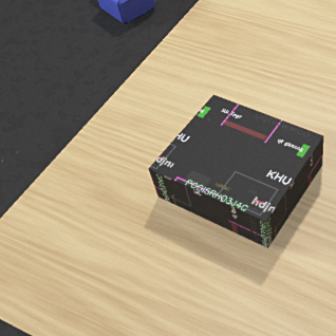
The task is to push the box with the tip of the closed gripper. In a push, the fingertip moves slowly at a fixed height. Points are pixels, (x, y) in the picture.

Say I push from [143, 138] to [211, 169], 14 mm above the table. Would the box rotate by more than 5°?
Yes
